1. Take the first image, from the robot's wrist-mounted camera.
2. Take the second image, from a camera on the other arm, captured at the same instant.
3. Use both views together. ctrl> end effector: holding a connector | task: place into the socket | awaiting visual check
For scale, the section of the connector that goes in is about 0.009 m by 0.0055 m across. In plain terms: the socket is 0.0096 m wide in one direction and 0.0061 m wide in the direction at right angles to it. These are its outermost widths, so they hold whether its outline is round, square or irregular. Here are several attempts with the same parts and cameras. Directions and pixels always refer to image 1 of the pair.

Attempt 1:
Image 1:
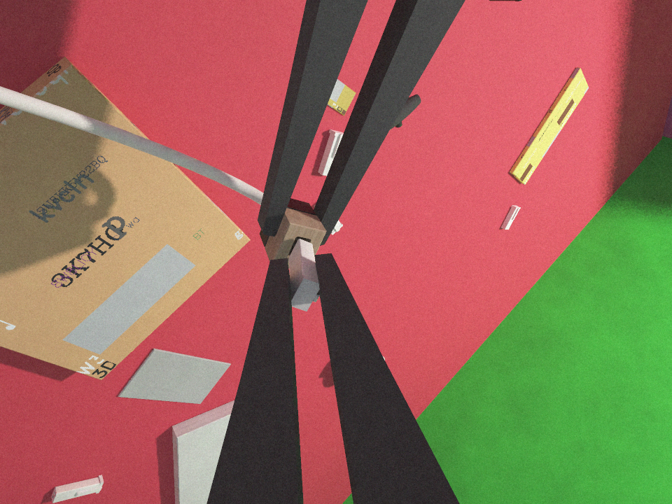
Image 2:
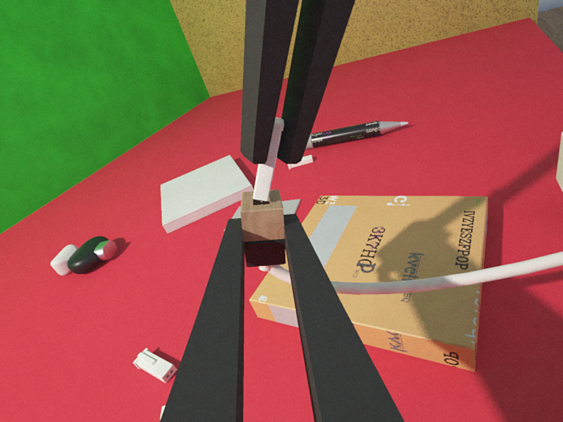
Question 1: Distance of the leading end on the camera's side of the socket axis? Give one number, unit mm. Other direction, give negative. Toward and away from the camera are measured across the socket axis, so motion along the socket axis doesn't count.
0.0
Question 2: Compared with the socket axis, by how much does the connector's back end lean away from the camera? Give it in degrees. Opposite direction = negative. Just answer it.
-10.2
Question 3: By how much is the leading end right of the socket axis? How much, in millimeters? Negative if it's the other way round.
0.0
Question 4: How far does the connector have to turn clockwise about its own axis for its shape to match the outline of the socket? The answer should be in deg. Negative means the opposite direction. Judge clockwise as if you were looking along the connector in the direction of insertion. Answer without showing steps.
-3.5
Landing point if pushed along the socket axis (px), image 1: [299, 248]

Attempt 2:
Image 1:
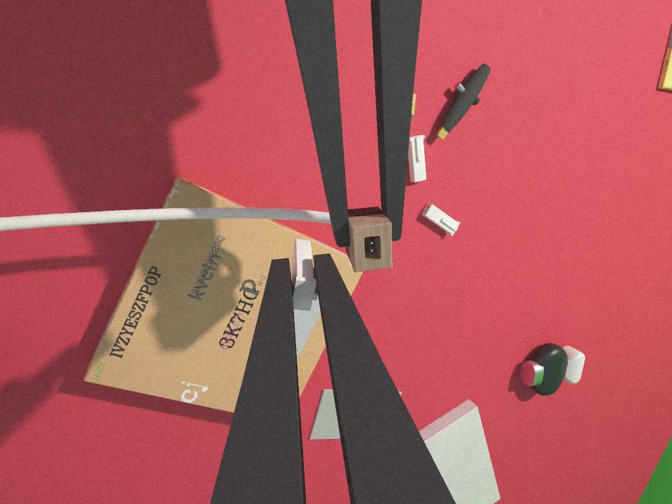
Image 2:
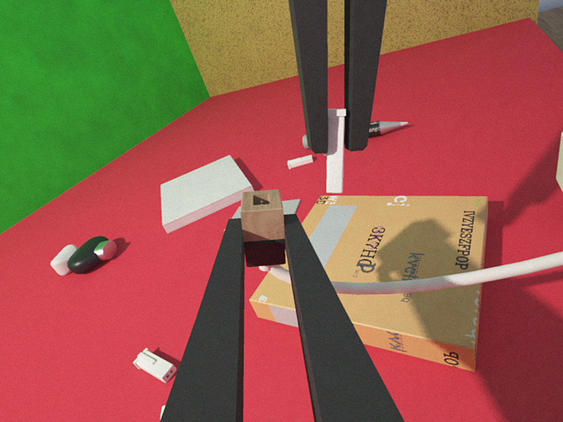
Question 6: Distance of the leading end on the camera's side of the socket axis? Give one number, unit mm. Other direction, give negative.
+9.8
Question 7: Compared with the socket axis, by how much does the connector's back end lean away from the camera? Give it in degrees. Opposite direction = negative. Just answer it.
+6.6
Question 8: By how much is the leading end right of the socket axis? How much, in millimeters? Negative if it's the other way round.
-25.1
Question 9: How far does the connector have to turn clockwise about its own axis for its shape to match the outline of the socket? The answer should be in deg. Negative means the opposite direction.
-14.9
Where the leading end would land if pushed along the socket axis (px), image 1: [300, 247]

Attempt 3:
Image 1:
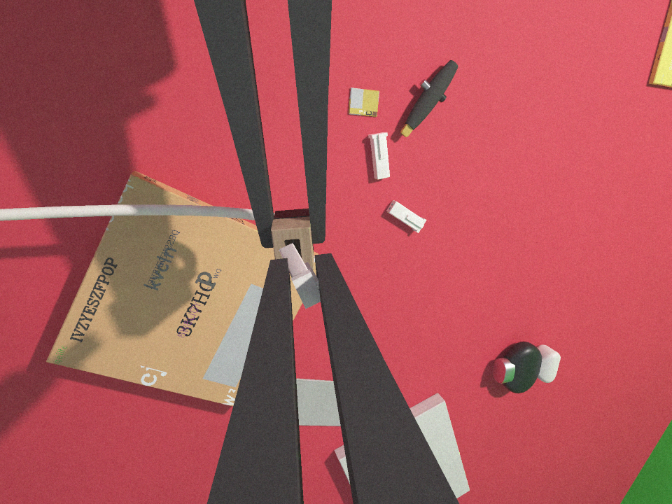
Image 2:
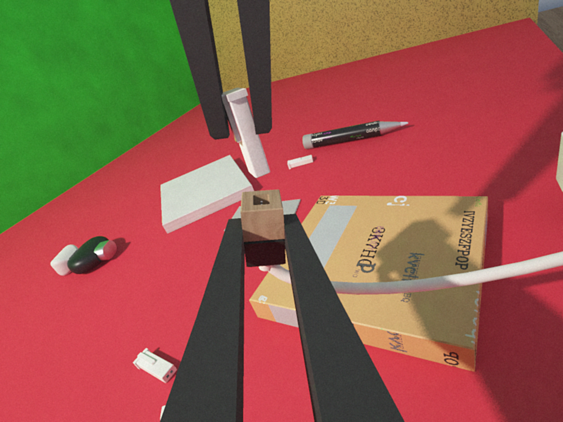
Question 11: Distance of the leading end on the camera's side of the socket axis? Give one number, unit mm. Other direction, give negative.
+2.9
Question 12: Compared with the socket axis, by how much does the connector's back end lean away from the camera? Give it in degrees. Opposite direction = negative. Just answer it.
-4.1
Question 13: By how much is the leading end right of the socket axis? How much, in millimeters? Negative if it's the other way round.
-0.7
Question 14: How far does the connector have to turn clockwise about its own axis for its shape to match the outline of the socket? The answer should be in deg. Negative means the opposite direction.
+16.8
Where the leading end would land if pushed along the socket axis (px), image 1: [291, 243]

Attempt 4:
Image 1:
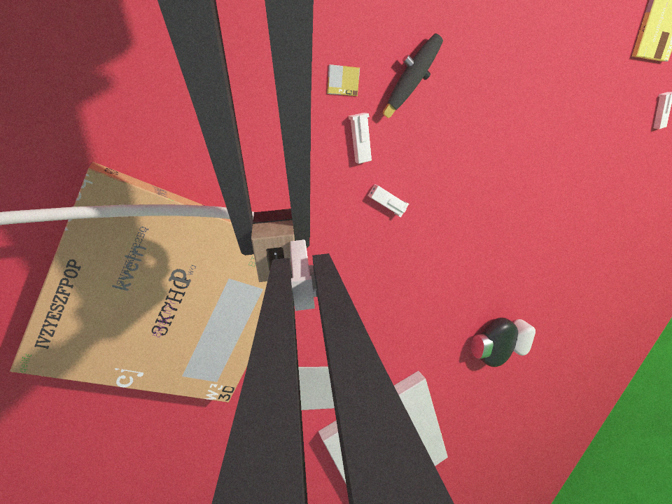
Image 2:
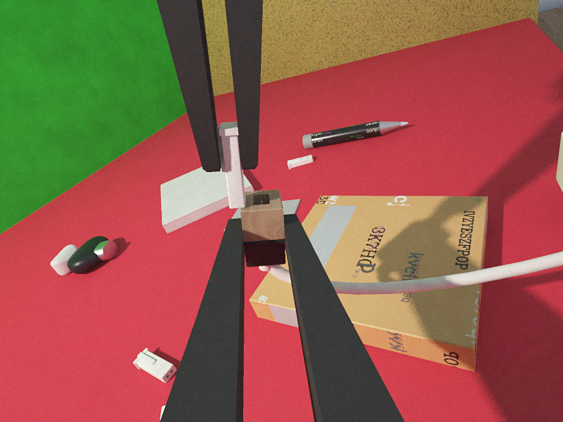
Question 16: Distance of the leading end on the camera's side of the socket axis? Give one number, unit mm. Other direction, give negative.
+3.0
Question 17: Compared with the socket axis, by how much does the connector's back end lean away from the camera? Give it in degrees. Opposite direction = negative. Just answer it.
-1.3
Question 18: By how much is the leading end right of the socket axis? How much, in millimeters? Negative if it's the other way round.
+8.3
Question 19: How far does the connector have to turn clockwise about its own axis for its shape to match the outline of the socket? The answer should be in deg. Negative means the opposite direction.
+0.5
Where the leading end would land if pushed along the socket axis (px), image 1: [298, 250]

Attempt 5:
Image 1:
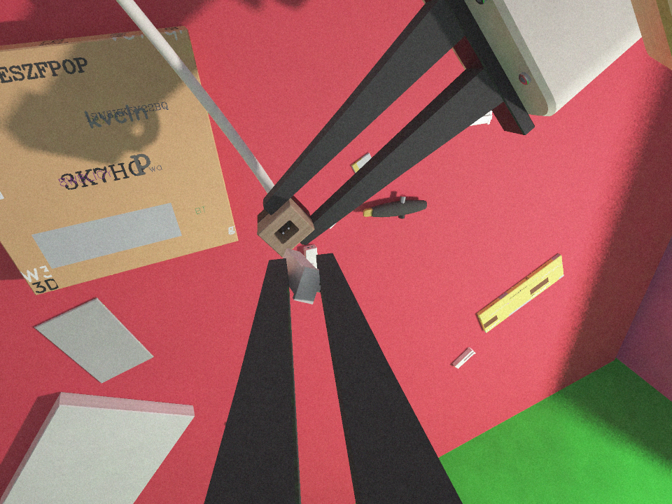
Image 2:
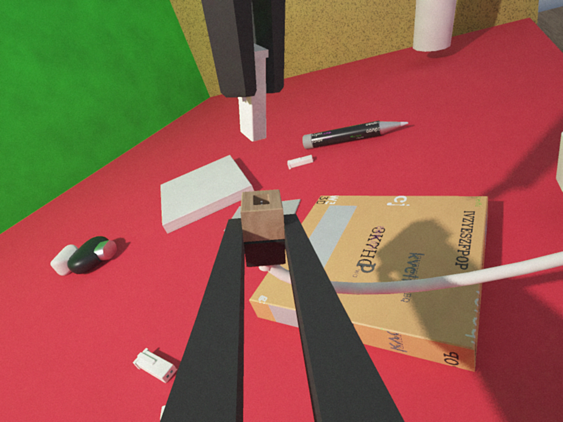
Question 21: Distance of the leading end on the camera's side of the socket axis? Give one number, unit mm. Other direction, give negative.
-1.5
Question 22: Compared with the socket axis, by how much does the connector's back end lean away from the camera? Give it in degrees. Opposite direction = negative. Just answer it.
-10.4
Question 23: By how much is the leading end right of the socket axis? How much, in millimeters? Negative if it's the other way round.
-0.3
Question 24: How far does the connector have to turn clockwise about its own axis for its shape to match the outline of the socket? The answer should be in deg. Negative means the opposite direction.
+27.4
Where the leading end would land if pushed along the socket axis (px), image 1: [285, 235]
